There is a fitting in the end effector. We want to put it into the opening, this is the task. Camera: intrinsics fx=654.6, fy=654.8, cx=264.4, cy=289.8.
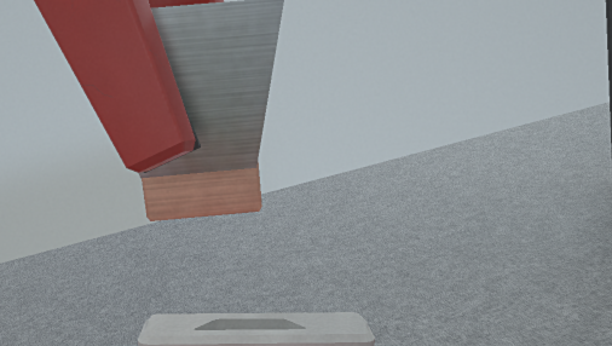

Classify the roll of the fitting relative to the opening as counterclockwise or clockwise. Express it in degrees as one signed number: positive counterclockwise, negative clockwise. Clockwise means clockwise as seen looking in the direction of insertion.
0

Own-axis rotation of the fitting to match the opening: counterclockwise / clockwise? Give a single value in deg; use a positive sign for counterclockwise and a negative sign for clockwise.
0

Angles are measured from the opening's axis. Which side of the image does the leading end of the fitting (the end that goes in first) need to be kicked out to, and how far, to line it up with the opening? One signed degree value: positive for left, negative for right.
5°

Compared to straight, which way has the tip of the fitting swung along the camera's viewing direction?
Toward the camera

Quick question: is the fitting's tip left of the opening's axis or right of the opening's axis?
left
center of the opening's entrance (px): [250, 324]
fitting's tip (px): [205, 214]
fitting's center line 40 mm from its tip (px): [184, 21]
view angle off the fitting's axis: 82°
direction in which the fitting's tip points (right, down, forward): [0.08, 0.96, 0.26]
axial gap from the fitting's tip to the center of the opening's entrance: 25.7 mm
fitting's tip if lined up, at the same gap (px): [249, 214]
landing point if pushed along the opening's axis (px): [208, 323]
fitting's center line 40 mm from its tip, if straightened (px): [201, 20]
